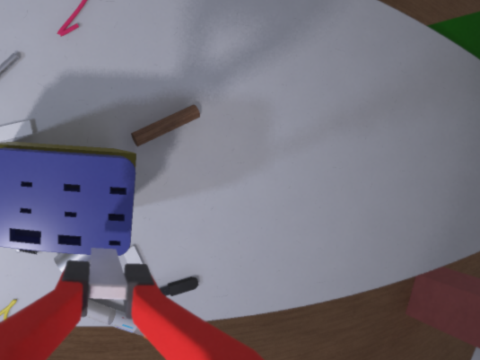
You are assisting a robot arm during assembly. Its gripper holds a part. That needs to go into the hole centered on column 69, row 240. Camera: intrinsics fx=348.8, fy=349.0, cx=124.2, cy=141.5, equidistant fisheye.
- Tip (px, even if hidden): (103, 252)
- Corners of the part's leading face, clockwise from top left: (92, 248), (114, 249), (114, 257), (92, 255)
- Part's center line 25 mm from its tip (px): (104, 261)
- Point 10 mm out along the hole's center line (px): (68, 244)
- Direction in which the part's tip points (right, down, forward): [-0.08, 0.12, 0.99]
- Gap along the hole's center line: 2.32 cm
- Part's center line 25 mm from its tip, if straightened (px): (103, 266)
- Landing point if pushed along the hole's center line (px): (103, 242)
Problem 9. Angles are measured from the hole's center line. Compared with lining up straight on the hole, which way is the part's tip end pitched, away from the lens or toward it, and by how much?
Away from the lens, 7°
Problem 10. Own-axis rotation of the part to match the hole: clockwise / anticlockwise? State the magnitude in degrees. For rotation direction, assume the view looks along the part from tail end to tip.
0°
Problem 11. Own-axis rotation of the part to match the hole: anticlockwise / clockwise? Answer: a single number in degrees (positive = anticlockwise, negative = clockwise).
0
